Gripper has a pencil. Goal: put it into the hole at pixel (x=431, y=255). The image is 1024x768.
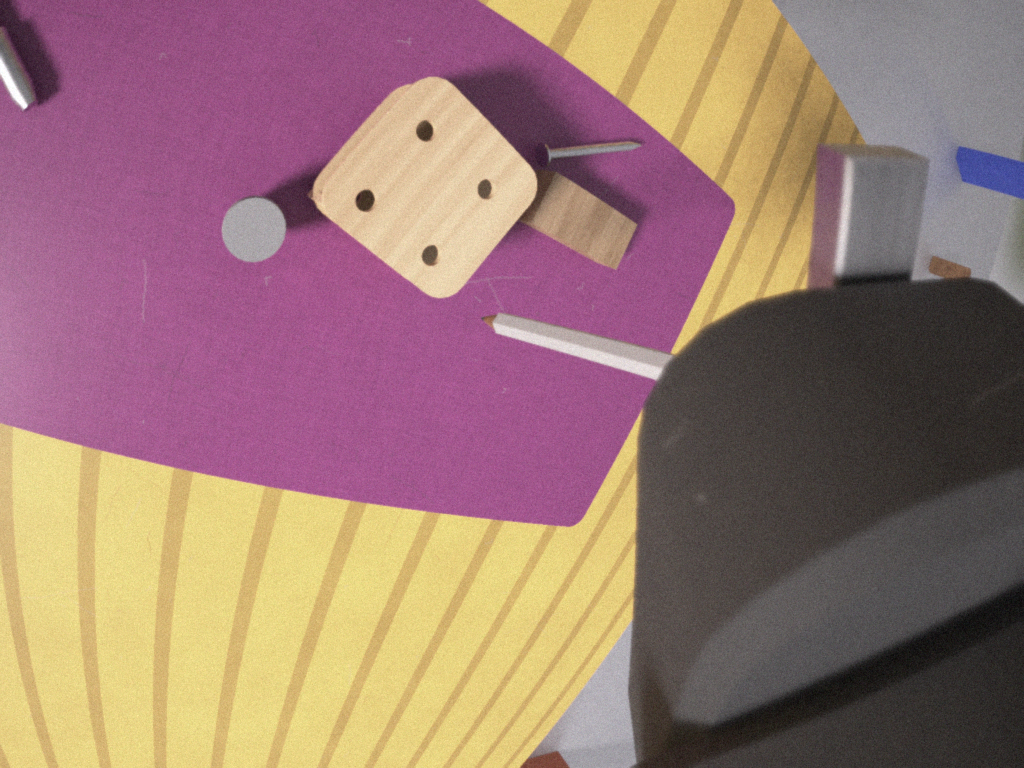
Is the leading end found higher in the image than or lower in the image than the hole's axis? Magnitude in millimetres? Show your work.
Leading end at (482, 318), hole at (431, 255)
Gap along the axis ≈ 31.7 mm
Pushed straight in, it lands at (445, 293)
Its miss has a component of 40.0 px toward the bottom of the picture
Scale that way ≈ 2.61 px/mm
Offset = 40.0 / 2.61 = 15.3 mm
Answer: Lower, 15.3 mm
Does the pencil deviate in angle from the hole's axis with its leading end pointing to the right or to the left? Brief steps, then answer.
Leading end at (482, 318)
50 mm back along its center line: (593, 347)
If it were straight, that would be at (568, 377)
The difference has a component of 27.6 px to the right
At about 3.34 px/mm, that's 27.6 / 3.34 = 8.3 mm
Its rear end leans asin(8.3 / 50) = 10° that way, so its leading end points to the left
Answer: Left
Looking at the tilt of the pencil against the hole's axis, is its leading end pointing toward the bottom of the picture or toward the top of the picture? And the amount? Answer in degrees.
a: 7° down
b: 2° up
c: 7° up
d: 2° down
a
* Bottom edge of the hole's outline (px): (432, 265)
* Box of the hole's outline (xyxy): [421, 244, 441, 266]
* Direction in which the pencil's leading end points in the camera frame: [-0.61, -0.24, 0.76]
